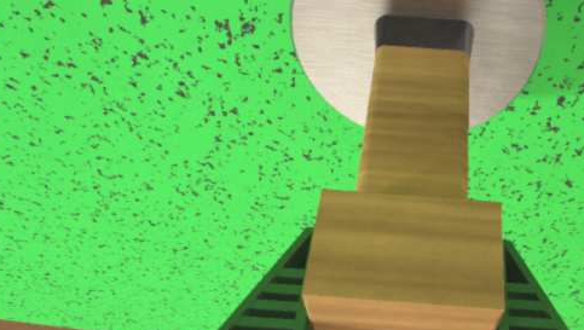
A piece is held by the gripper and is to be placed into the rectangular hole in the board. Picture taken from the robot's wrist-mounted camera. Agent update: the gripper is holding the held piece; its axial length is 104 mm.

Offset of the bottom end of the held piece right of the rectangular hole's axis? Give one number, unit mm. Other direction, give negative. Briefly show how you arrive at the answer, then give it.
Tip at [421, 74], rectangular hole at [422, 51]
Gap along the axis ≈ 13.0 mm
Pushed straight in, it lands at [422, 51]
Its miss has a component of 0.0 px left
Scale that way ≈ 2.74 px/mm
Offset = 0.0 / 2.74 = 0.0 mm
Answer: 0.0
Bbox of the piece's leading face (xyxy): [379, 45, 466, 101]
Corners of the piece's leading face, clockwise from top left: [379, 45], [466, 52], [459, 101], [379, 95]
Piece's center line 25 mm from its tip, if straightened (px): [417, 125]
